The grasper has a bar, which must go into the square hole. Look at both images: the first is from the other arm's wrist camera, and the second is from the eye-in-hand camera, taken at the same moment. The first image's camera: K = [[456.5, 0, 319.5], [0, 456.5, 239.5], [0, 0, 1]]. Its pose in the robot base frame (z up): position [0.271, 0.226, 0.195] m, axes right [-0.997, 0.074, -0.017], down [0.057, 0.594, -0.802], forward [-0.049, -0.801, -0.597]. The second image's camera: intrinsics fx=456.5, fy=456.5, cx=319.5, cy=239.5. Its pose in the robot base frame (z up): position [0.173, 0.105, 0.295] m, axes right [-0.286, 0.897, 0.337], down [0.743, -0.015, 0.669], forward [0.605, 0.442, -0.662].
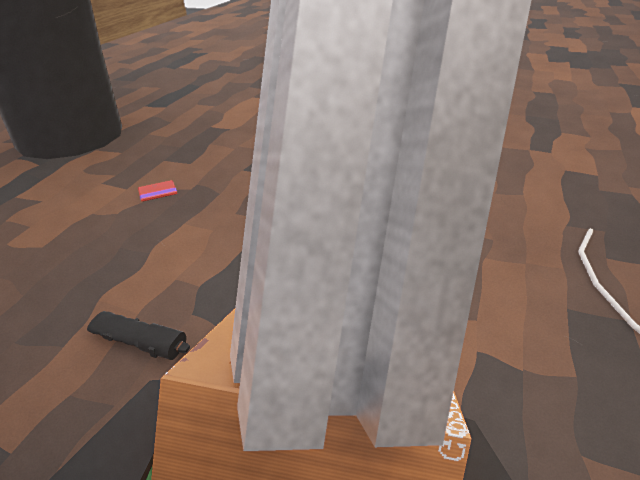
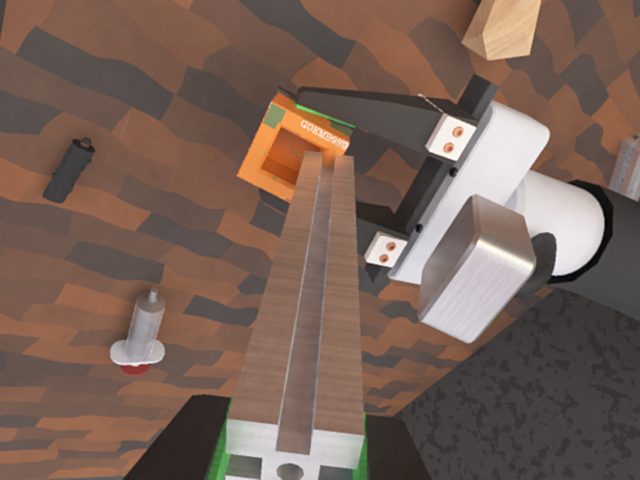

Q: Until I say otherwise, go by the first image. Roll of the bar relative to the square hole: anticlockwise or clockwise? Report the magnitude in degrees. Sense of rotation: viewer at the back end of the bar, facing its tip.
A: 21° anticlockwise
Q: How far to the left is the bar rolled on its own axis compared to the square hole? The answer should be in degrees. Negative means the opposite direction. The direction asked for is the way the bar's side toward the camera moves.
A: -21
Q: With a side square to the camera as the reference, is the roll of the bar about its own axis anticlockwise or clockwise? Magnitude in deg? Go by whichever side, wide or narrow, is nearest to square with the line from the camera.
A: 19° anticlockwise
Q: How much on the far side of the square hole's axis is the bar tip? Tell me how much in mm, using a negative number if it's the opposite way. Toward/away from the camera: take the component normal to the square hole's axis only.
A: -16
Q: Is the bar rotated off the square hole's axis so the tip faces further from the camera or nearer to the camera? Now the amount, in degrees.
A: 0°
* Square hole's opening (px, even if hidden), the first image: (327, 346)
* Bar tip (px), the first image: (322, 394)
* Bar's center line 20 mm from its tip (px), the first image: (348, 224)
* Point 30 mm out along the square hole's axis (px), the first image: (357, 145)
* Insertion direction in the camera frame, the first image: [-0.14, 0.98, 0.15]
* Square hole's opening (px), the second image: (291, 160)
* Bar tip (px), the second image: (326, 176)
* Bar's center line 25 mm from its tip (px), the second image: (324, 198)
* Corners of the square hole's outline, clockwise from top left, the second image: (280, 127), (324, 150), (302, 191), (259, 169)
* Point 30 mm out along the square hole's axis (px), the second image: (282, 184)
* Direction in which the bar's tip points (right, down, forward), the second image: [0.05, -0.45, 0.89]
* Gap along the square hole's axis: 1 mm
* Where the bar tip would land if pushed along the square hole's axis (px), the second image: (326, 176)
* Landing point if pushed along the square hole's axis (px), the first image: (321, 399)
